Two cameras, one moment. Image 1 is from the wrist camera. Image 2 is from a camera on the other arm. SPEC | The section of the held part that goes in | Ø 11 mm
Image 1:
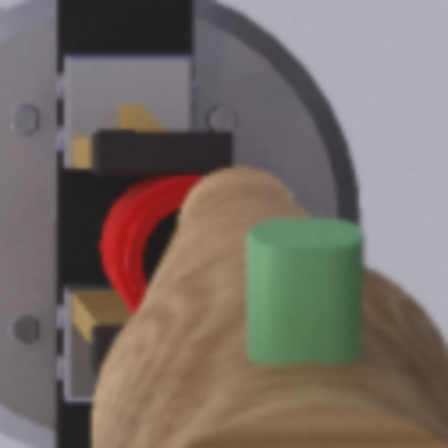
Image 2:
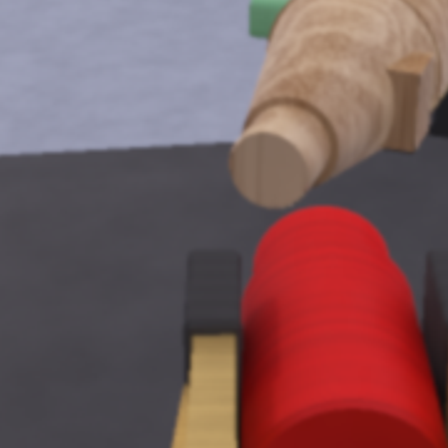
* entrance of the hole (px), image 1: (198, 261)
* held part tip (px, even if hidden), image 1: (239, 222)
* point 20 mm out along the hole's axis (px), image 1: (213, 271)
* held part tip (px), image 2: (268, 170)
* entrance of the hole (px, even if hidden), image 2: (321, 268)
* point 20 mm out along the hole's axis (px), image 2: (312, 194)
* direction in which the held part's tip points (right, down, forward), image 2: [-0.29, 0.39, -0.88]
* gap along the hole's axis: 30.7 mm
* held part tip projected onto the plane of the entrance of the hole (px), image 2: (275, 280)
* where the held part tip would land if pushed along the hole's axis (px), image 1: (211, 213)
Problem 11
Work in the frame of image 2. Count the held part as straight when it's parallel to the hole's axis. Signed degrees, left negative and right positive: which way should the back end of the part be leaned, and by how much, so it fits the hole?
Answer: -19°
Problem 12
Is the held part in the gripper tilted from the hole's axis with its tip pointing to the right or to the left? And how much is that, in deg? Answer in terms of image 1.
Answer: right, 1°
